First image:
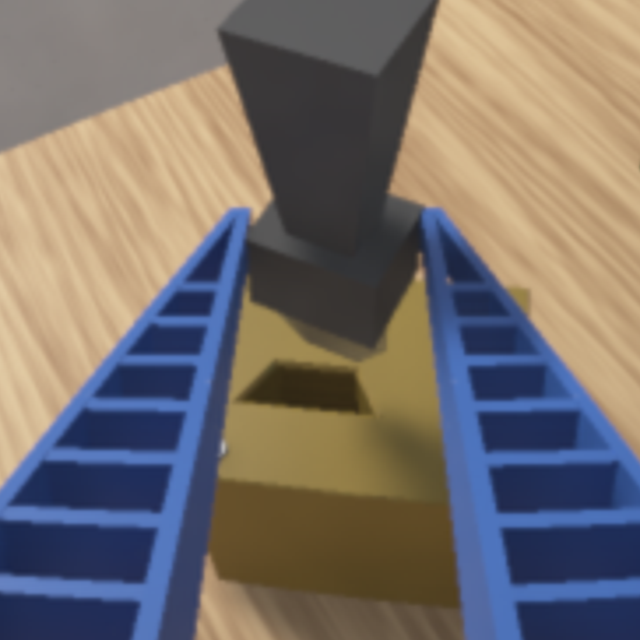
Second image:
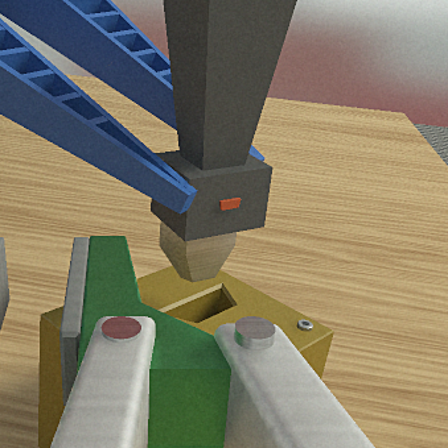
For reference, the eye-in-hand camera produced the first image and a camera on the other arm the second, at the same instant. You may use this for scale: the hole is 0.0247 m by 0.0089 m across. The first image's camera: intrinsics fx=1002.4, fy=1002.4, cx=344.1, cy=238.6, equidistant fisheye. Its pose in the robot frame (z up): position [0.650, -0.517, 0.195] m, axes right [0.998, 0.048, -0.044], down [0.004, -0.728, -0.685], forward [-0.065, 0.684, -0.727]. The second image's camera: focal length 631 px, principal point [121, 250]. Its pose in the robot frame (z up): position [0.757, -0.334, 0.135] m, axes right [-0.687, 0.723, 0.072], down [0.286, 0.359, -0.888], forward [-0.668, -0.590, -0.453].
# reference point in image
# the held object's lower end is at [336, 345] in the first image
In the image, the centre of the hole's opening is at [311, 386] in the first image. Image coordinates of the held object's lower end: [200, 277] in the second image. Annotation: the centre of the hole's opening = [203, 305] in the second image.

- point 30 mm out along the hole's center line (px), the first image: [298, 278]
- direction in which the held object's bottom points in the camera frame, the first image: [0.00, 0.67, 0.75]
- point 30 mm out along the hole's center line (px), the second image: [219, 203]
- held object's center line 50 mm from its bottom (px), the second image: [219, 81]
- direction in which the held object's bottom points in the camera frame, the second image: [-0.02, 0.88, 0.47]
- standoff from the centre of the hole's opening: 1.10 cm
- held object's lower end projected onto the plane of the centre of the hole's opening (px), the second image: [195, 313]
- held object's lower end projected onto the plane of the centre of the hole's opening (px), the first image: [339, 382]
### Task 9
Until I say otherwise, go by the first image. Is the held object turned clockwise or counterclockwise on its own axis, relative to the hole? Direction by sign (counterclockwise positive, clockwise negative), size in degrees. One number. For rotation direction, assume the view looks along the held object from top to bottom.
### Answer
-17
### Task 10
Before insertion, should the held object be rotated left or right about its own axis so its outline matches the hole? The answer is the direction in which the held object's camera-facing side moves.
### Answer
right
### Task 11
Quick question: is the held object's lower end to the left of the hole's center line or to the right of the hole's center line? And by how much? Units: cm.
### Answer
right, 0.51 cm
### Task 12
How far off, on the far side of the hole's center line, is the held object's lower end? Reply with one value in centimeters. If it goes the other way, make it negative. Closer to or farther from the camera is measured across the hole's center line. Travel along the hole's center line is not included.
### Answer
+0.03
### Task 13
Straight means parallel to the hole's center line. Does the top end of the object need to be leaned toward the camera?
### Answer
No
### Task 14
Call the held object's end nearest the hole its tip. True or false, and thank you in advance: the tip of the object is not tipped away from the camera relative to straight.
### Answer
False
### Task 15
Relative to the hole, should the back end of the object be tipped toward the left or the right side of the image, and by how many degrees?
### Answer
Toward the left side, 2 degrees
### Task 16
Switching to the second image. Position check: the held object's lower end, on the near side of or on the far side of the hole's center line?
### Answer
near side
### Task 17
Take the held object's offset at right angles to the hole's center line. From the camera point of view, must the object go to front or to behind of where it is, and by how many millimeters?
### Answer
To behind, 4.8 mm
